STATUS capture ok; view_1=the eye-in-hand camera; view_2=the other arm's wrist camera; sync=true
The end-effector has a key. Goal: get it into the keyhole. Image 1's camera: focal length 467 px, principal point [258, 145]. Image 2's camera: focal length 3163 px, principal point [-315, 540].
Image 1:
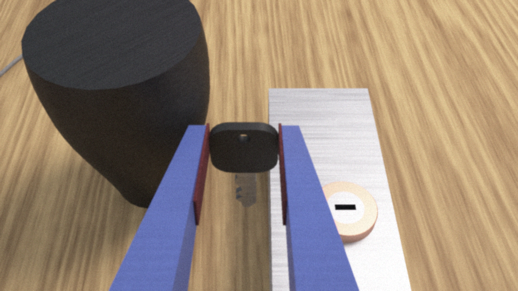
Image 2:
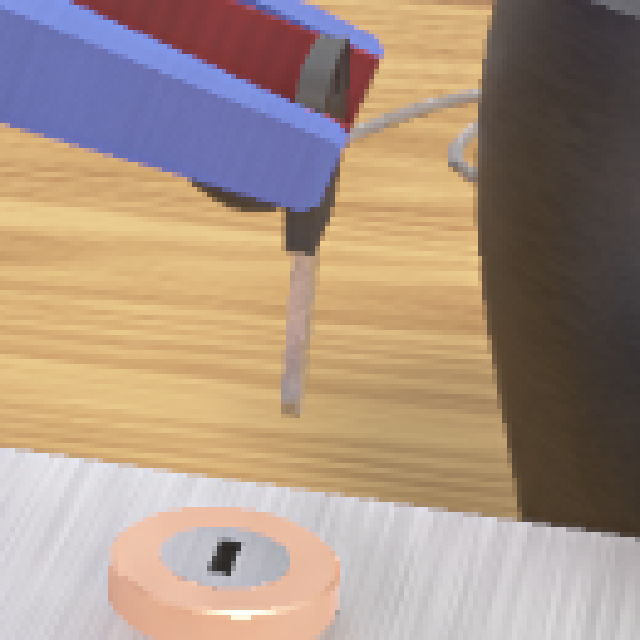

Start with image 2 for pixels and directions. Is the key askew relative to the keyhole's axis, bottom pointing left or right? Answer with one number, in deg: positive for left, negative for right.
0.0
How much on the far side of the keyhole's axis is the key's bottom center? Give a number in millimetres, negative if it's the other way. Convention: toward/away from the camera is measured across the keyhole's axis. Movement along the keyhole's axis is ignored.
34.1
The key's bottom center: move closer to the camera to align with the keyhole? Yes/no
Yes
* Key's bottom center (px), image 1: [246, 204]
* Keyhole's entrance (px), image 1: [345, 207]
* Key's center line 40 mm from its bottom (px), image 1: [243, 128]
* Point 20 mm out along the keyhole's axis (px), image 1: [354, 173]
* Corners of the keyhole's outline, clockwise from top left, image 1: [334, 204], [355, 204], [356, 210], [335, 210]
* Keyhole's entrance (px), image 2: [225, 557]
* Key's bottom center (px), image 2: [291, 412]
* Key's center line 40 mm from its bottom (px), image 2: [324, 62]
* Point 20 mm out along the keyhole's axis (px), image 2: [240, 375]
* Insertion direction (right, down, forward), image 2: [0.01, 0.88, 0.47]
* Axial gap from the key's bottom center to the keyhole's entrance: 0.2 mm
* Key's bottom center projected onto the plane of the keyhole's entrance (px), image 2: [291, 414]
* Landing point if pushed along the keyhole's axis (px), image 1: [246, 204]
